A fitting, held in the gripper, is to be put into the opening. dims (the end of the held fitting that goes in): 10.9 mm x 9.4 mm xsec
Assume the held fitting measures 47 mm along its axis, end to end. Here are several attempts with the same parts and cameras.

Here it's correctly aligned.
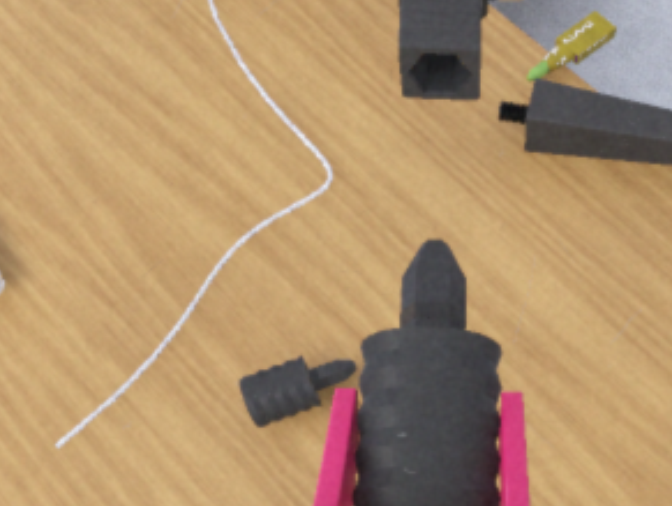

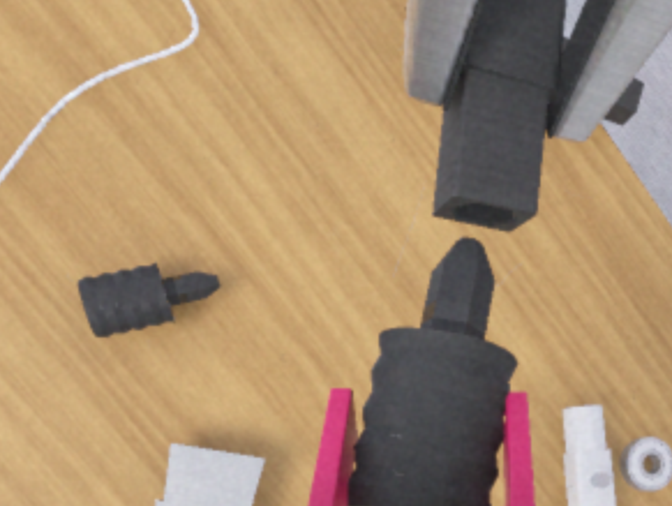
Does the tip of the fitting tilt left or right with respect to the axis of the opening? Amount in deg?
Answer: 5° right

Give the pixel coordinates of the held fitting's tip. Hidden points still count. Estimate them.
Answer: [469, 243]
